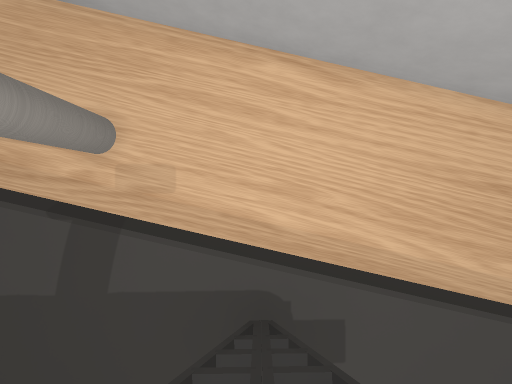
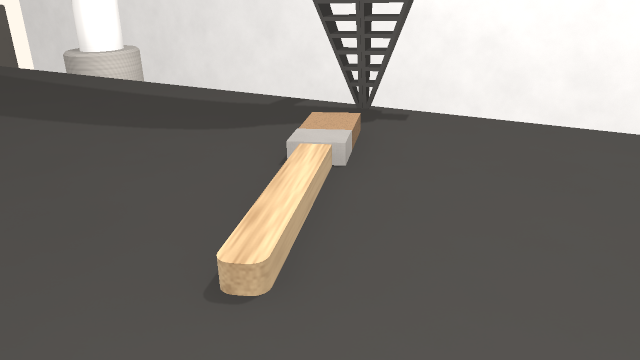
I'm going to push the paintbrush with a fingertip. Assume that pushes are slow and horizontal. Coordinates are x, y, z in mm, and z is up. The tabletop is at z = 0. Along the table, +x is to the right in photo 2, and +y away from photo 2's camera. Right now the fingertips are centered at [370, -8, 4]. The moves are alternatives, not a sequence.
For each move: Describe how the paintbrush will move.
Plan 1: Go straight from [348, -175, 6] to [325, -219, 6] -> It slides along with almost no turn.
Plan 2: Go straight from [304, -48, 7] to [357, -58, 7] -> It slides, and turns clockwise by about 15° (seen from above).
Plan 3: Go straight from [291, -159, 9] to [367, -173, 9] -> It slides, and turns counterclockwise by about 35° (seen from above).
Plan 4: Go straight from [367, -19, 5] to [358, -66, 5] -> It slides along with almost no turn.
